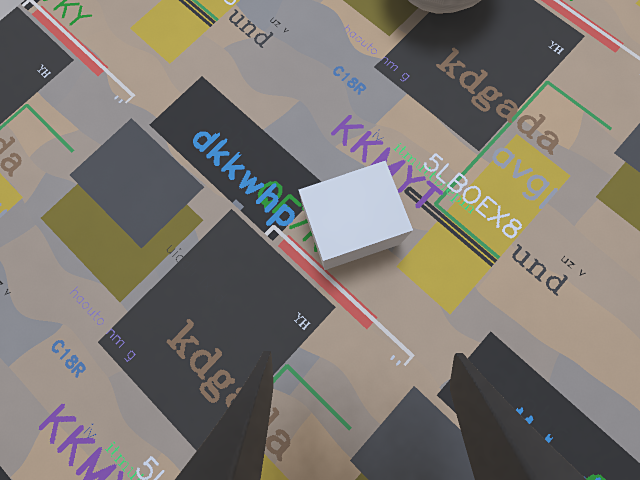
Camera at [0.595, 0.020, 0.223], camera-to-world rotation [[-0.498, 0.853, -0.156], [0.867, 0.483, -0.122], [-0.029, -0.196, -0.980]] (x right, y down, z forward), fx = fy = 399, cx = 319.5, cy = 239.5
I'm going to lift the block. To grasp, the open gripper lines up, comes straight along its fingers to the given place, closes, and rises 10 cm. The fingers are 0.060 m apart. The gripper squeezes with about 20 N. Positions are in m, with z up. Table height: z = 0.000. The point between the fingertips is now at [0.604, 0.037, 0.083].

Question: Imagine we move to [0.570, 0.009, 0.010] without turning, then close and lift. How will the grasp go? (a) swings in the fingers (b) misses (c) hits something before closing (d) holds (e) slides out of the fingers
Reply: e

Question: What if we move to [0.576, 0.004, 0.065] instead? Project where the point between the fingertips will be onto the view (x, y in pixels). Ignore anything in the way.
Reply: [320, 257]

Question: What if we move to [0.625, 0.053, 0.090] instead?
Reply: [377, 459]

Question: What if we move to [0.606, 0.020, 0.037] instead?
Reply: [320, 340]

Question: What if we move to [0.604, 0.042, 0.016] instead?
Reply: [360, 357]
